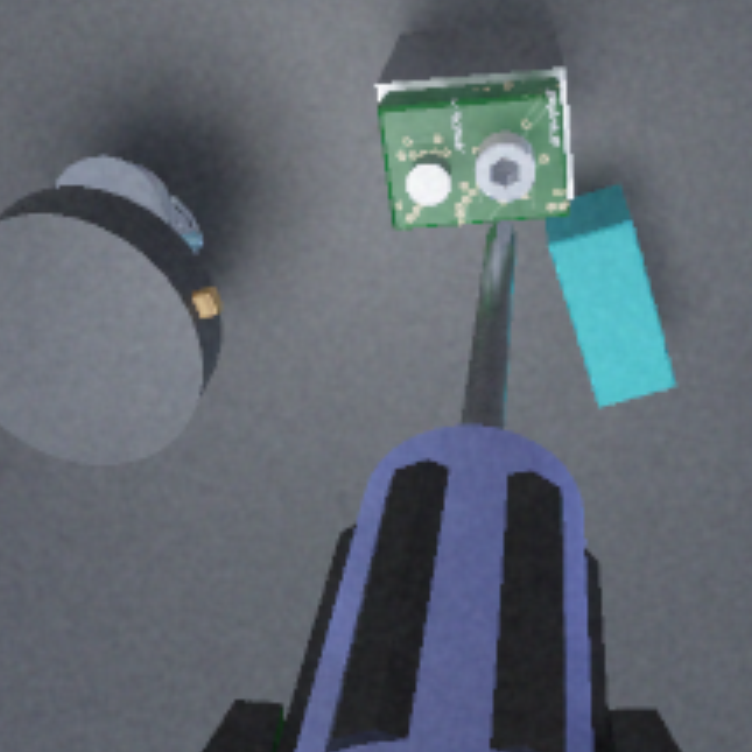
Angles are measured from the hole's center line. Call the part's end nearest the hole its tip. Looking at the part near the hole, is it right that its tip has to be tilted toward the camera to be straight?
Yes
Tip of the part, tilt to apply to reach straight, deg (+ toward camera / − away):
2°
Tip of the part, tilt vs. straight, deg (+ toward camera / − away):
-2°
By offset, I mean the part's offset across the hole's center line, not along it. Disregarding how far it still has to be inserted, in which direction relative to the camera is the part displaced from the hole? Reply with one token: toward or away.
away
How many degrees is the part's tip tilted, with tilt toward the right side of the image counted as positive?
2°
